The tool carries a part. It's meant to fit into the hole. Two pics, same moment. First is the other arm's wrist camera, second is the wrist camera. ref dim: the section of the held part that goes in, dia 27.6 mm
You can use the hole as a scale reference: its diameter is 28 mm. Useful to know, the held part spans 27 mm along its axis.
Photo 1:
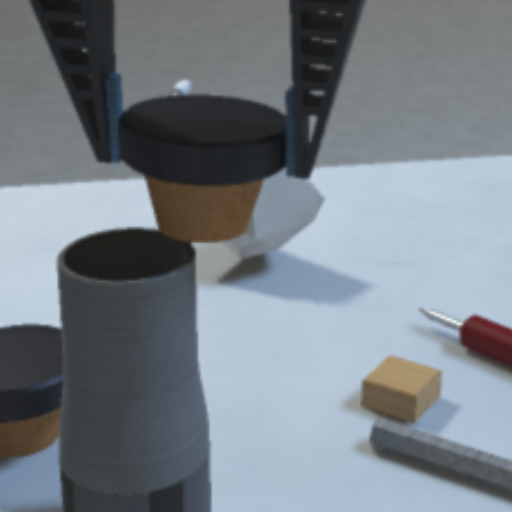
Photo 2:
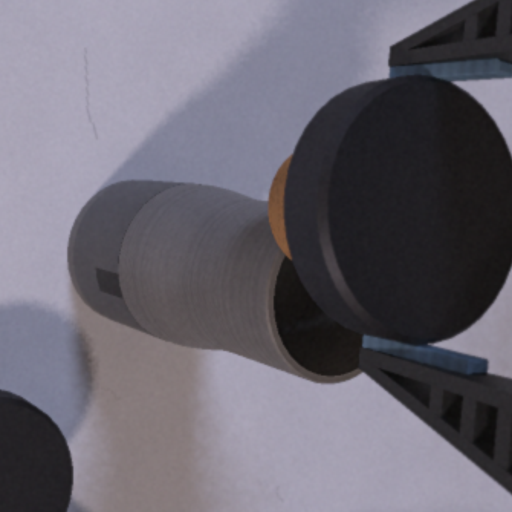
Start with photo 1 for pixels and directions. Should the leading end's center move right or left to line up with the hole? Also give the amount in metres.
Left, 0.0173 m

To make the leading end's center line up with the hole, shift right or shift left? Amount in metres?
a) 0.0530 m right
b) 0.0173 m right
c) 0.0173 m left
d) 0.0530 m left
c

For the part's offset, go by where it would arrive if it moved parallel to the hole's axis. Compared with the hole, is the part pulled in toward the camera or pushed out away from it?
Pushed out

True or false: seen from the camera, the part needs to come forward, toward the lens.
True

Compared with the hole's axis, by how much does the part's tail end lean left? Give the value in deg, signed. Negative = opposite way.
-3

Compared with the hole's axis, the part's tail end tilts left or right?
Right
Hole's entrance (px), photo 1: (127, 253)
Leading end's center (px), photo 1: (202, 225)
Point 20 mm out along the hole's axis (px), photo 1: (123, 172)
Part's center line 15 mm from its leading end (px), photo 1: (205, 165)
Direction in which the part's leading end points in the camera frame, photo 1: [-0.10, 0.95, 0.30]
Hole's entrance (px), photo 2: (338, 296)
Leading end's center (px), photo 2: (319, 207)
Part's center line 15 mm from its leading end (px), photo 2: (377, 207)
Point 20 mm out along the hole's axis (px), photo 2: (419, 313)
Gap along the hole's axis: 0.0044 m
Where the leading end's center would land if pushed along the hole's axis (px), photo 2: (304, 205)
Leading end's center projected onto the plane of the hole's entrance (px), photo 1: (203, 242)

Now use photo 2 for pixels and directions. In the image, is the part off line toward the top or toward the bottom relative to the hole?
Toward the top

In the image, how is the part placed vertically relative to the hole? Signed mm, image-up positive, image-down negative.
+14.5 mm

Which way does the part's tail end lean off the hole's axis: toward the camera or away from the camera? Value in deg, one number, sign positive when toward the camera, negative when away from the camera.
+2

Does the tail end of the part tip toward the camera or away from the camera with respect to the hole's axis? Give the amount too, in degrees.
Toward, 2°
